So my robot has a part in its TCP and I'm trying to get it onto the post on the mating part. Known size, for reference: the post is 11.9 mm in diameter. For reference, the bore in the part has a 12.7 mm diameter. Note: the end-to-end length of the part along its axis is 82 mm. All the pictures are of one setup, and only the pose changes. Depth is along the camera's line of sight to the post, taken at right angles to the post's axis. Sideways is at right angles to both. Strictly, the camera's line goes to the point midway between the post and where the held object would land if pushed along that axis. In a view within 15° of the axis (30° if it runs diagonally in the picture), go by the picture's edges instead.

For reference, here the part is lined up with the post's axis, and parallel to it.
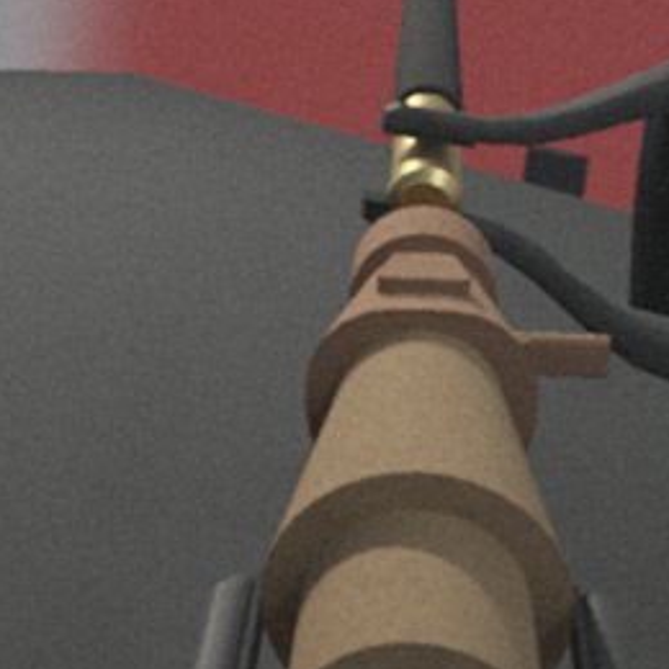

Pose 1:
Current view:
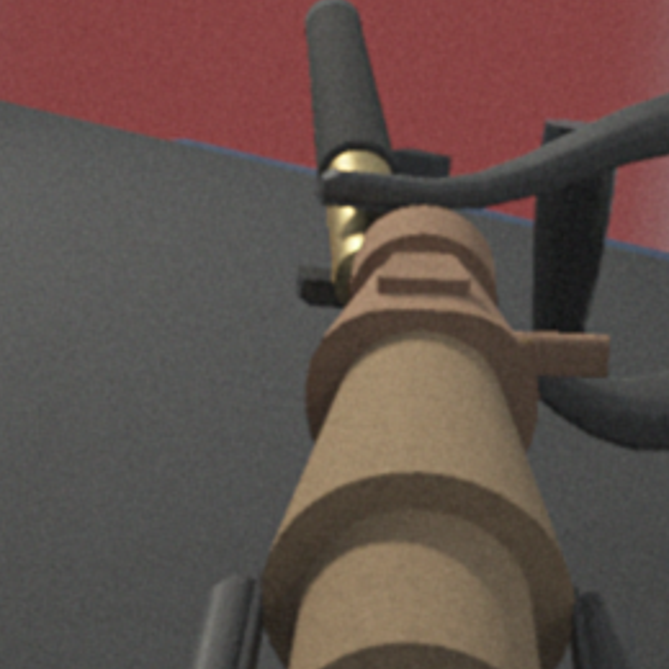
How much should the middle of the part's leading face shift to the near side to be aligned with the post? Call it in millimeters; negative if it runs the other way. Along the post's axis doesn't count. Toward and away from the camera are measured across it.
-1.7
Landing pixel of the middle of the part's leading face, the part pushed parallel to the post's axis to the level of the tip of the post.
[422, 266]
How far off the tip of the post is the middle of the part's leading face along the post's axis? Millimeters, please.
1.3 mm

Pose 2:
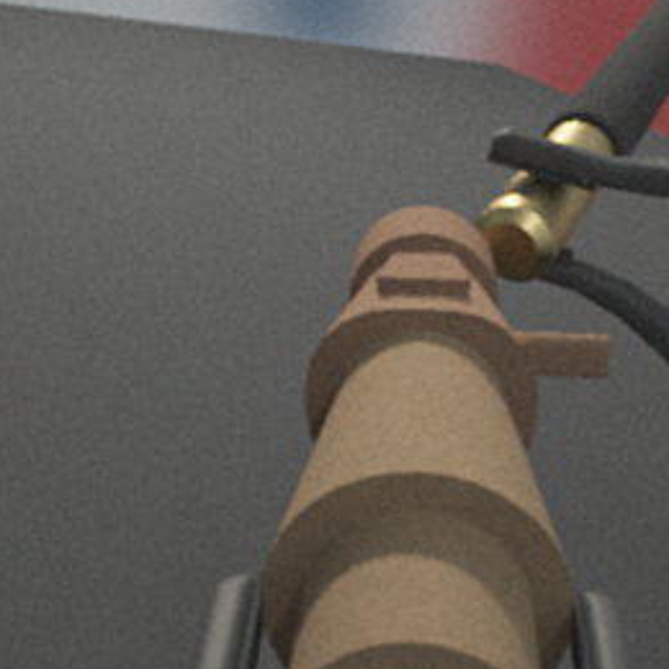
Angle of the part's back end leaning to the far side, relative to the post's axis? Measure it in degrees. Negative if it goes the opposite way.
-12
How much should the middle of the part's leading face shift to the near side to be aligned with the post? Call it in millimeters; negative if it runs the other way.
8.9
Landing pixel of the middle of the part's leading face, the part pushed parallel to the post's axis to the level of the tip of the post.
[435, 257]
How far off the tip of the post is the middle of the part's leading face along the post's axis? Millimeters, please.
4.6 mm

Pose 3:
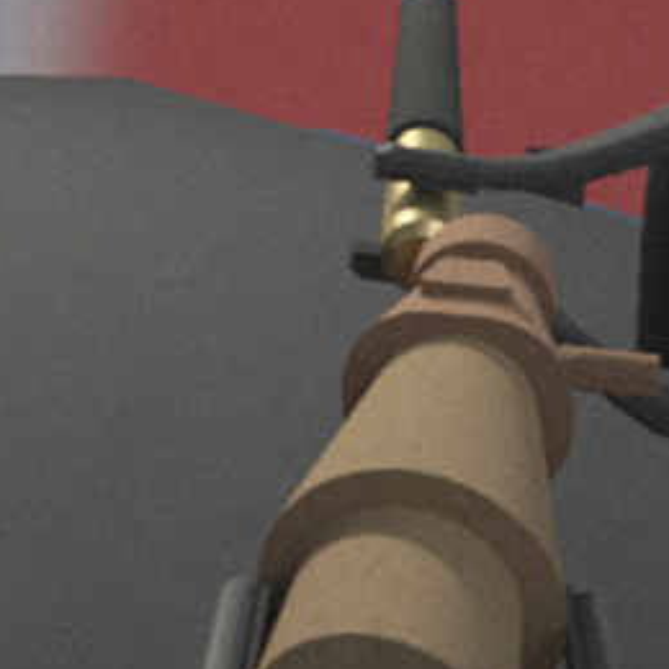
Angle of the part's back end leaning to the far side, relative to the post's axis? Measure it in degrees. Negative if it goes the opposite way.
-1
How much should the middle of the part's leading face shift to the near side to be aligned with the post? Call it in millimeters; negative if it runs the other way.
2.0
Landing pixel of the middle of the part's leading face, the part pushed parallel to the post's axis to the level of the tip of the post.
[486, 274]
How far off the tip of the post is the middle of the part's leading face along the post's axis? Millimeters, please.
1.5 mm

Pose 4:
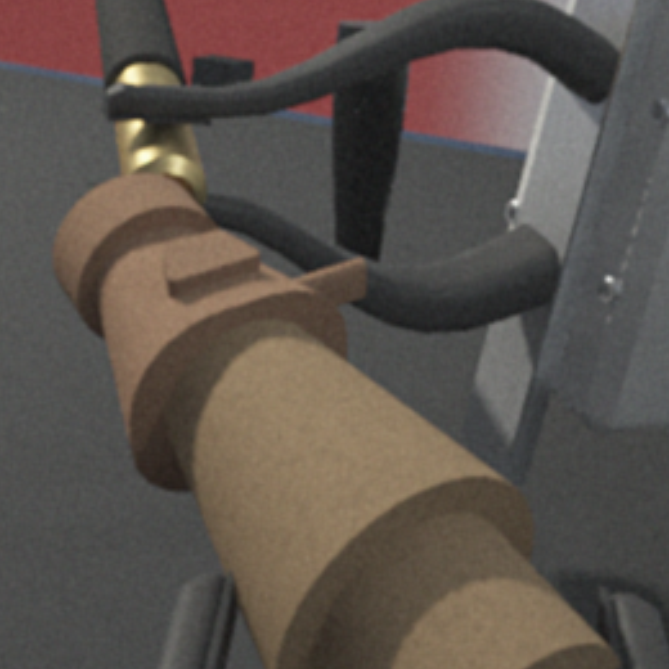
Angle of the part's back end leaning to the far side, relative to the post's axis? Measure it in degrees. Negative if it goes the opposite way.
7
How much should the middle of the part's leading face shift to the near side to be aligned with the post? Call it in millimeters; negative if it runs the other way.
-2.3
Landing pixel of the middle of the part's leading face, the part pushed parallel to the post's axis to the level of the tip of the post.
[120, 192]
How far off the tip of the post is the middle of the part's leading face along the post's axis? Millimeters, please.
14.0 mm

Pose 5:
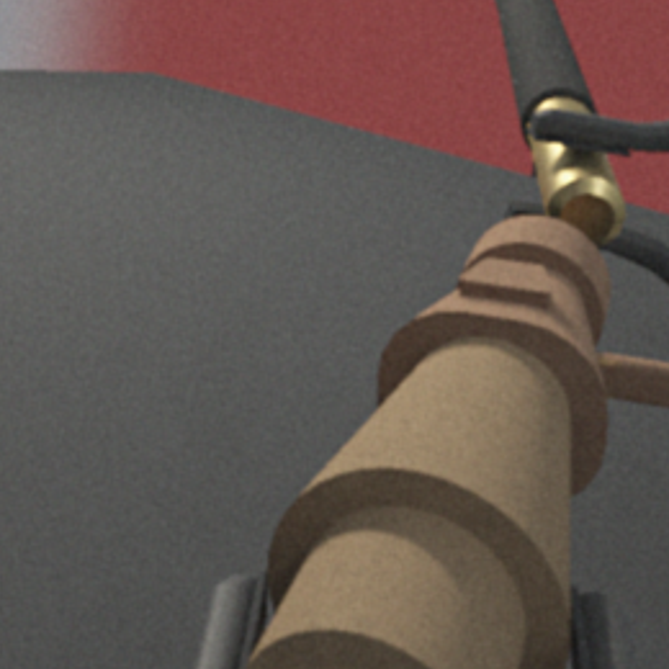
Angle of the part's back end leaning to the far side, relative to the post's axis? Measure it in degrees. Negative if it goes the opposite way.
-4
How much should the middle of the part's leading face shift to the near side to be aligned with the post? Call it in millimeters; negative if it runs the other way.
1.1
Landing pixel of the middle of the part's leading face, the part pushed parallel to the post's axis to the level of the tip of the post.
[531, 237]
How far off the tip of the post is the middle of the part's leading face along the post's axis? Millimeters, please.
14.5 mm

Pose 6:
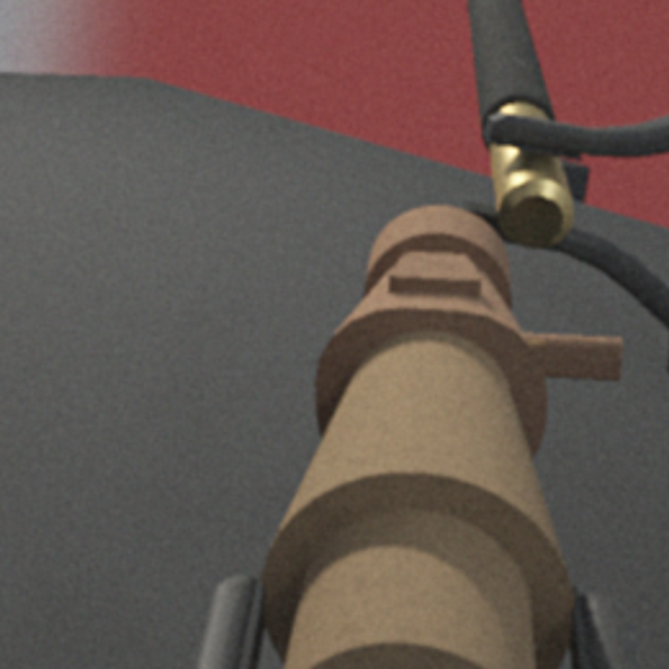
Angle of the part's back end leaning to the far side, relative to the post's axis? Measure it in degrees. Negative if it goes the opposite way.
0
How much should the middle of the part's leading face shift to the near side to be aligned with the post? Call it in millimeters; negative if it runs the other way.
-1.9
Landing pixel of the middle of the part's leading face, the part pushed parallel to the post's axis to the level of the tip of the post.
[439, 216]
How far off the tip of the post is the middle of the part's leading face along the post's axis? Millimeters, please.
18.7 mm

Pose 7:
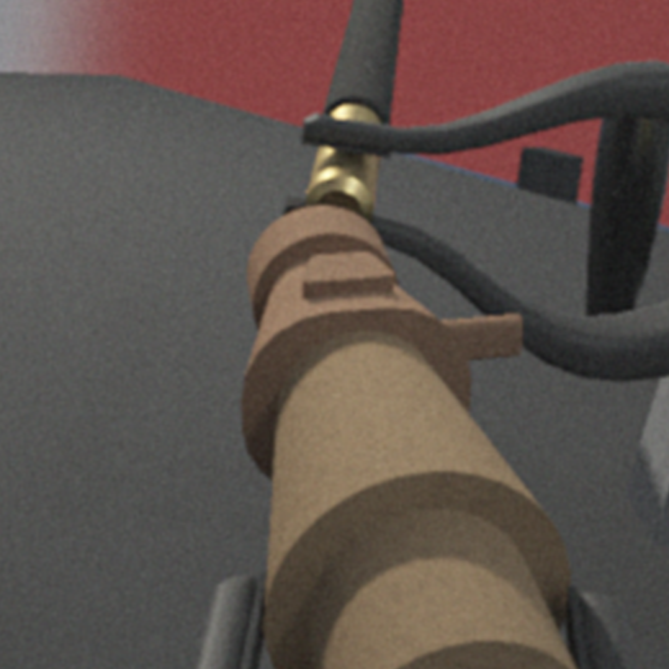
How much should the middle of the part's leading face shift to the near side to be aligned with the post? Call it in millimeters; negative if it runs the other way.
-6.4
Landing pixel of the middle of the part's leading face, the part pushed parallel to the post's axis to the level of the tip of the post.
[337, 176]
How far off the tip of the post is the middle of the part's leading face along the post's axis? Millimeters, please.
35.3 mm
